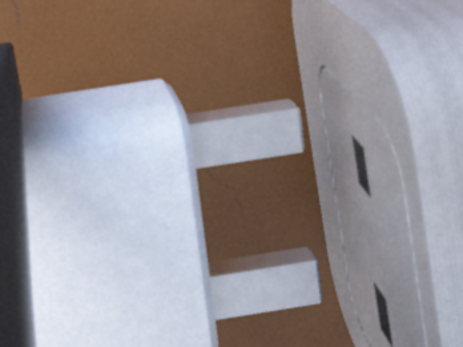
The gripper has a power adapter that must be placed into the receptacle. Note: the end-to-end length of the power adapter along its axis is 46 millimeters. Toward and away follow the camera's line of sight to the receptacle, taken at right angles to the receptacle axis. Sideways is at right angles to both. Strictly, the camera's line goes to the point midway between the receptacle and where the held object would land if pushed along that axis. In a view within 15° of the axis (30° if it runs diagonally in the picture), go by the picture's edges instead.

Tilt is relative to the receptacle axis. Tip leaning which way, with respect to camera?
Away from the camera.

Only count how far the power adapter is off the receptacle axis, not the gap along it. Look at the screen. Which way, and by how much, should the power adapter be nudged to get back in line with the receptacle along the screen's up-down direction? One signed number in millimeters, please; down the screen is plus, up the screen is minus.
+6.6 mm

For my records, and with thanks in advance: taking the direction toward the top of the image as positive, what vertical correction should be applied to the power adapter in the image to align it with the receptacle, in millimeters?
-6.6 mm

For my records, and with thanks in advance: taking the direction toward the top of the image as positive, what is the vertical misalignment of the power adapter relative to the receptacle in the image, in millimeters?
+6.6 mm
